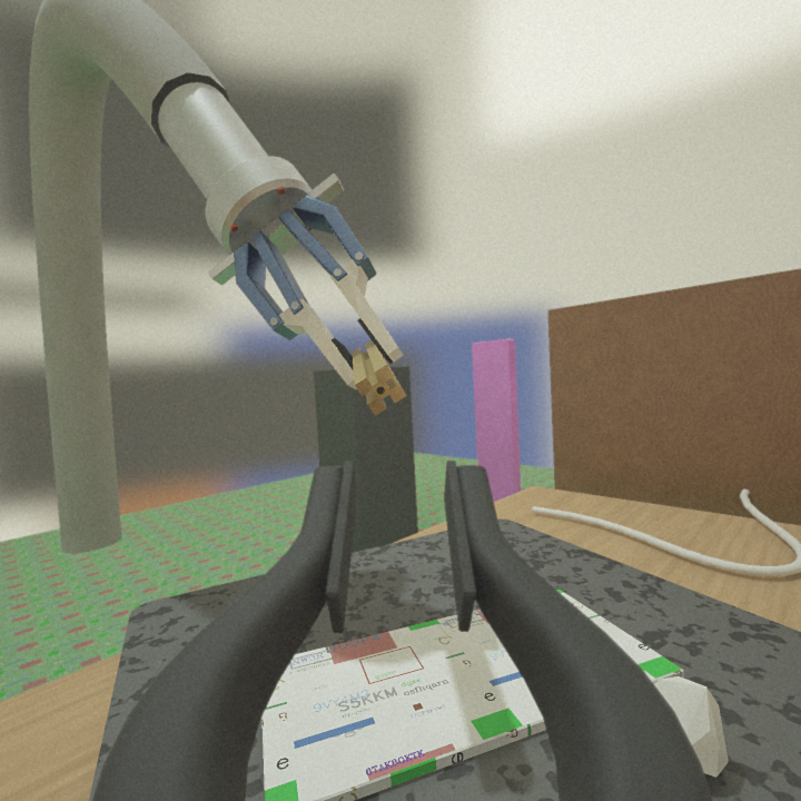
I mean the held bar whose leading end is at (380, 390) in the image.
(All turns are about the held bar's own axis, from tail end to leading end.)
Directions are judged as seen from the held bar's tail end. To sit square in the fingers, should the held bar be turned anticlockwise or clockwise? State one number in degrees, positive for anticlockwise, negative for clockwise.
-4
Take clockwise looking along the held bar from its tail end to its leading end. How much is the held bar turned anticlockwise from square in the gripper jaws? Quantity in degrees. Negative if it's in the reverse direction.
4
